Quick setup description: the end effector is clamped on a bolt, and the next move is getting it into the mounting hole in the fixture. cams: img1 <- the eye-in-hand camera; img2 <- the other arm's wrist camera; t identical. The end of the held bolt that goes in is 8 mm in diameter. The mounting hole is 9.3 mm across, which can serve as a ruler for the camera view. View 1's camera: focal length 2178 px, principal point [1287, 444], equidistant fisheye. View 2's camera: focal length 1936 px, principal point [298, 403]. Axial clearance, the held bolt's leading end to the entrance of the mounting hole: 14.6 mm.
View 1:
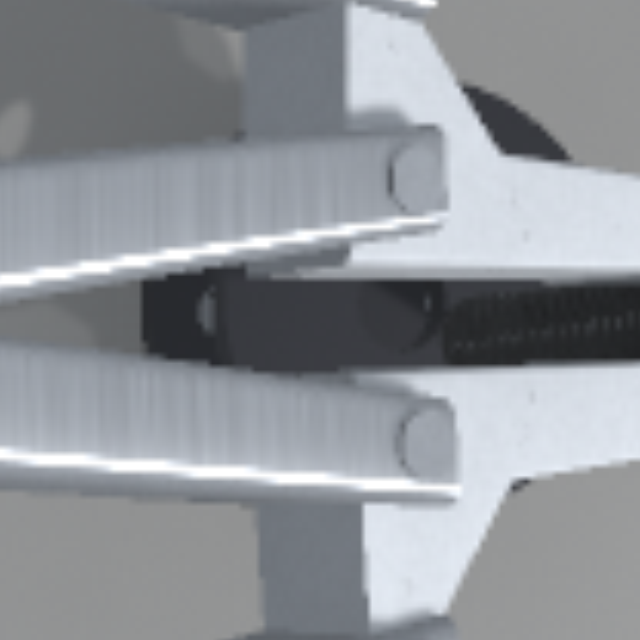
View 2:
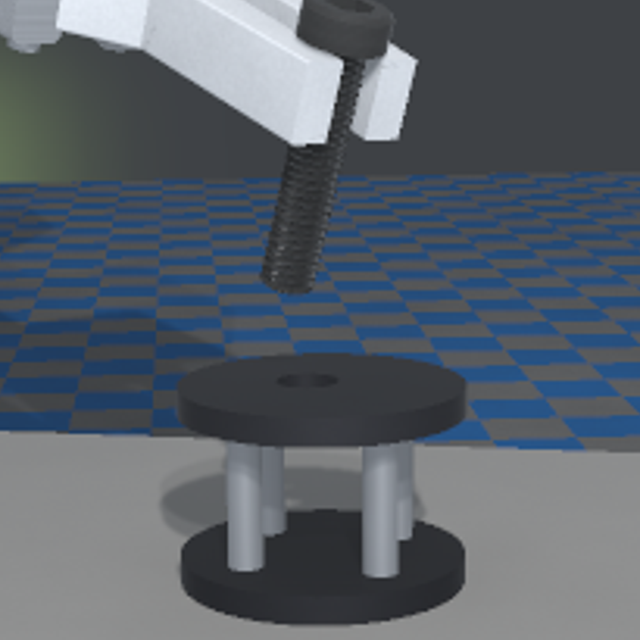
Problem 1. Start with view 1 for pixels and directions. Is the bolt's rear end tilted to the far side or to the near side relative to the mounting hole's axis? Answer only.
Far side

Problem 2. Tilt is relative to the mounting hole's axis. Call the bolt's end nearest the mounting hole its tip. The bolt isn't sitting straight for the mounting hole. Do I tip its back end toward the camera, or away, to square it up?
Toward
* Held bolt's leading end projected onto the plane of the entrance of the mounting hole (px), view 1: [408, 344]
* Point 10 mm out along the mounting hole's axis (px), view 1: [444, 298]
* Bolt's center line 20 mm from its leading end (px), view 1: [632, 326]
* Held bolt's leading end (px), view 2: [286, 283]
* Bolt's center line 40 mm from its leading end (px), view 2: [348, 10]

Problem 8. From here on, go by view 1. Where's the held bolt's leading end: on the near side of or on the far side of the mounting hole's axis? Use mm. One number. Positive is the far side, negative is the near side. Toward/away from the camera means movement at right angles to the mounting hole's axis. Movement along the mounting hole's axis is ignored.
0.3
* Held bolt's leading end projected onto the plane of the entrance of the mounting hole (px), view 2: [287, 385]
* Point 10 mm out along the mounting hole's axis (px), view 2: [306, 312]
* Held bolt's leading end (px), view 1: [470, 340]
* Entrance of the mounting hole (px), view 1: [402, 303]
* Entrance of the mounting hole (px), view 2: [307, 380]
